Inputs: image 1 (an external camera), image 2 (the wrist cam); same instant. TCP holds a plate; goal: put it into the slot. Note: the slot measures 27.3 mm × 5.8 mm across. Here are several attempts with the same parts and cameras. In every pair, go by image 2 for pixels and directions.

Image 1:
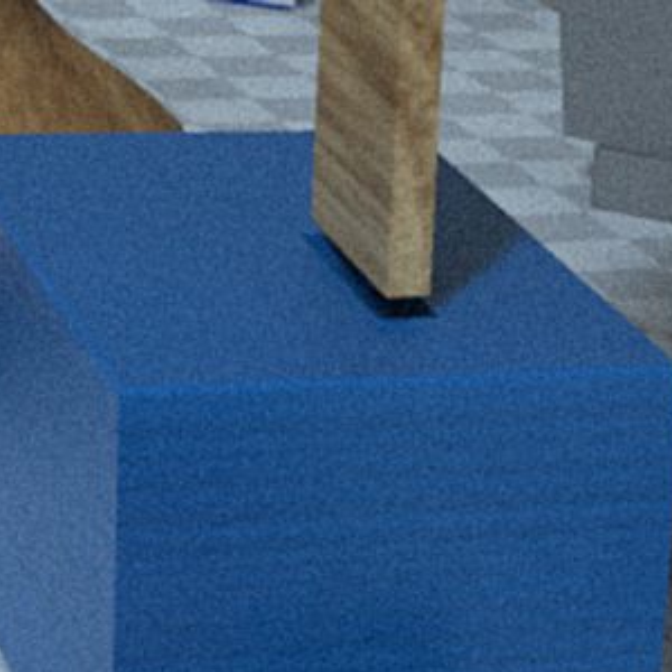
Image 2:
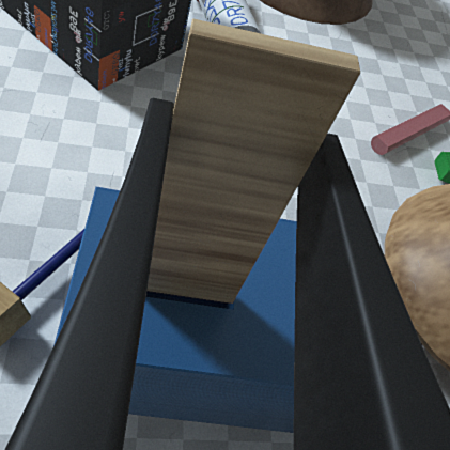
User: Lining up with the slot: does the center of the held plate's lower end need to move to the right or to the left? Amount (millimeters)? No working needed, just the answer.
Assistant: 0.0 mm

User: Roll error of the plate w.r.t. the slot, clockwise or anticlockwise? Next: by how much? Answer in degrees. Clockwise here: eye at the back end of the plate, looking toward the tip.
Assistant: 0°

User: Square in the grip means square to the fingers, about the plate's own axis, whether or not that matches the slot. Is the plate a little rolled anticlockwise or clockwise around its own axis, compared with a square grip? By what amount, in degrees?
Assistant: 0°

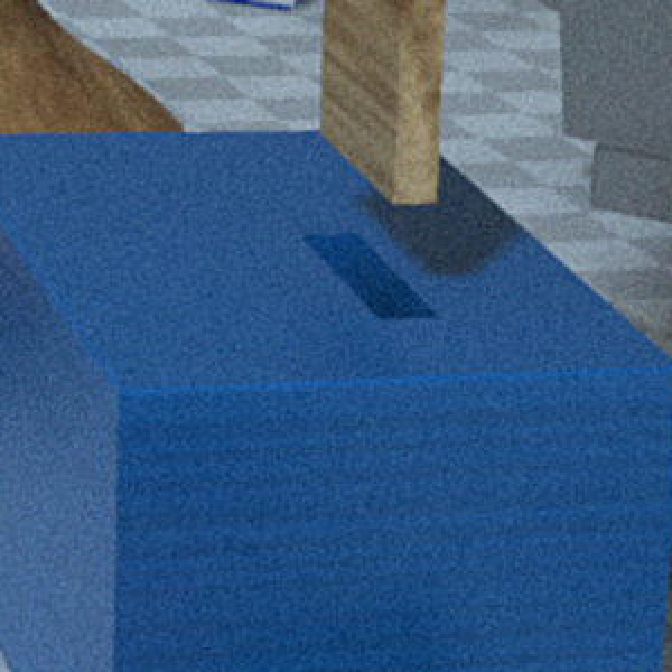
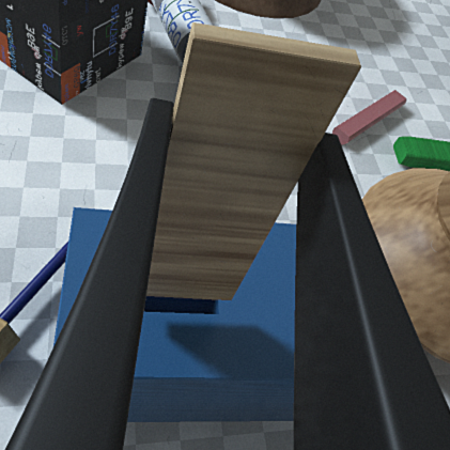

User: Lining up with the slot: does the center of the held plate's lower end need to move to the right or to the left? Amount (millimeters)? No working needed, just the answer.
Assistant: 2.2 mm left

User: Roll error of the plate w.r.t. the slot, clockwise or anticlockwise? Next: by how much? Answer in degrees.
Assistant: 1° clockwise

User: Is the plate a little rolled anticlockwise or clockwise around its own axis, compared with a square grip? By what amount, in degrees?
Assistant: 6° anticlockwise

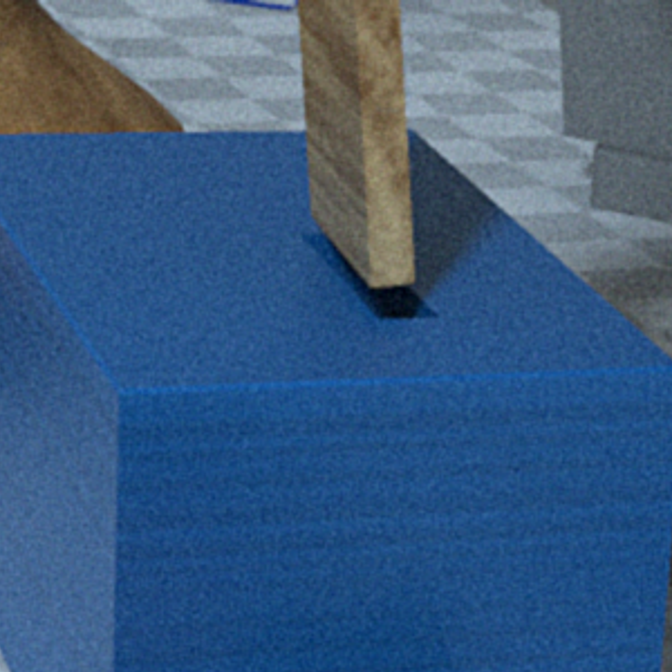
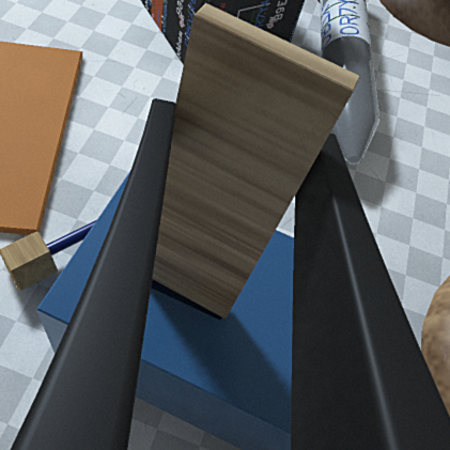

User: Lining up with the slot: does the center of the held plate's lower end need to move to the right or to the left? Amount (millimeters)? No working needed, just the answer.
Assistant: 2.0 mm left

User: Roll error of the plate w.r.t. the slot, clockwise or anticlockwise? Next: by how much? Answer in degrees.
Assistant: 3° clockwise

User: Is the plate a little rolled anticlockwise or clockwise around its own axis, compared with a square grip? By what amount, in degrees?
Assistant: 22° clockwise

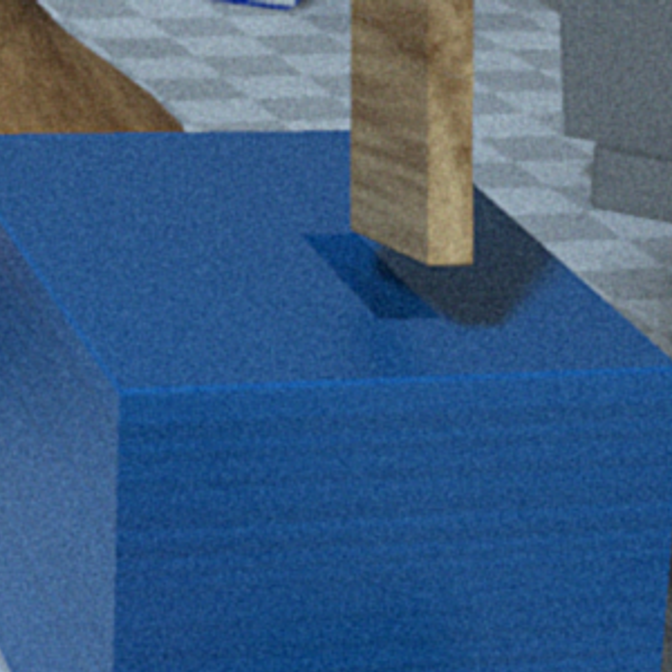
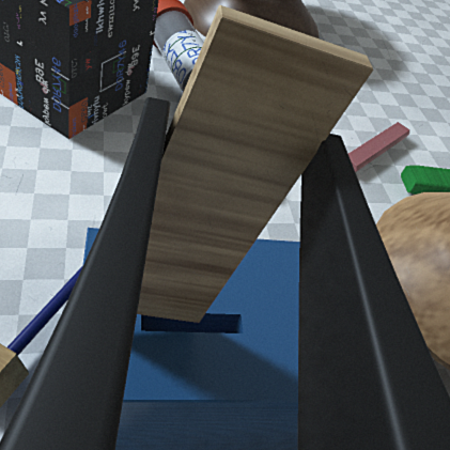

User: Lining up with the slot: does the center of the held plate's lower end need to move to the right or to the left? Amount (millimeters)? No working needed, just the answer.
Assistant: 11.4 mm right

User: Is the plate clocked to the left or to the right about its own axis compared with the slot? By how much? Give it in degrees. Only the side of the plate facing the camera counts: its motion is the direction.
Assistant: 1° left

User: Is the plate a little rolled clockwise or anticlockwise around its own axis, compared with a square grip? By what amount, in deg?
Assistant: 6° anticlockwise

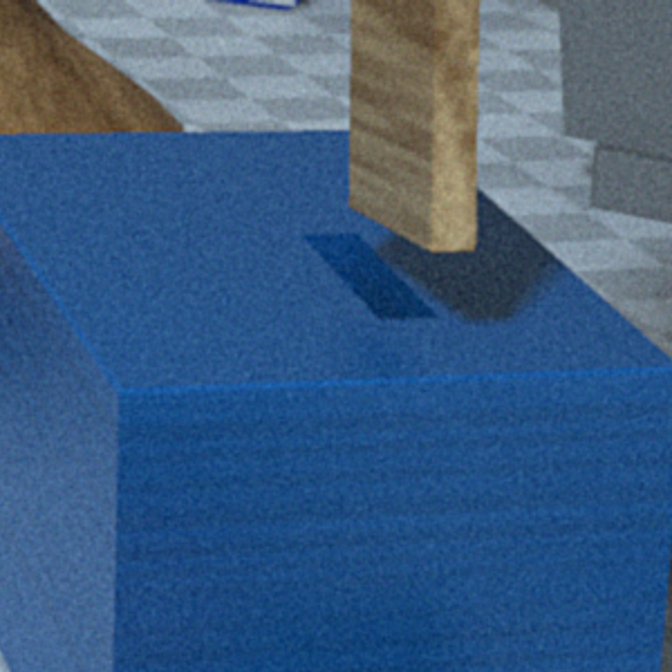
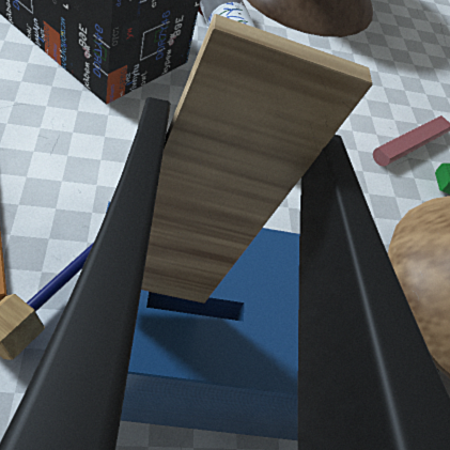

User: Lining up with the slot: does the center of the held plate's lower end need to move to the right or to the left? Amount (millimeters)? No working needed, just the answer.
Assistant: 11.3 mm right

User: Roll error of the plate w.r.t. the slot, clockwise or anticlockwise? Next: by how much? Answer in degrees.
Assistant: 0°

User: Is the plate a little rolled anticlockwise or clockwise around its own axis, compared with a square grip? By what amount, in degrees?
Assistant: 0°
